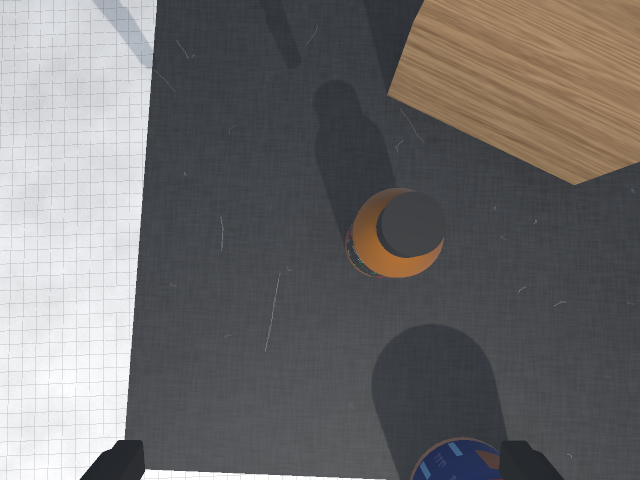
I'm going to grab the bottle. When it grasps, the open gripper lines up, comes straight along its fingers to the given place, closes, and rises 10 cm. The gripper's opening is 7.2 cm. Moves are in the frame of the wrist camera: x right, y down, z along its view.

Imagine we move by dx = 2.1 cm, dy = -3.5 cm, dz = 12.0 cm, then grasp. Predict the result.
A finger catches its edge, and pushes it aside.

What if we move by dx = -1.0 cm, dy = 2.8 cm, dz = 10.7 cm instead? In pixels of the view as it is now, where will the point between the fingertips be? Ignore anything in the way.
(299, 399)

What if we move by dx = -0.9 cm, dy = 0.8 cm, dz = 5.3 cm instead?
(294, 397)
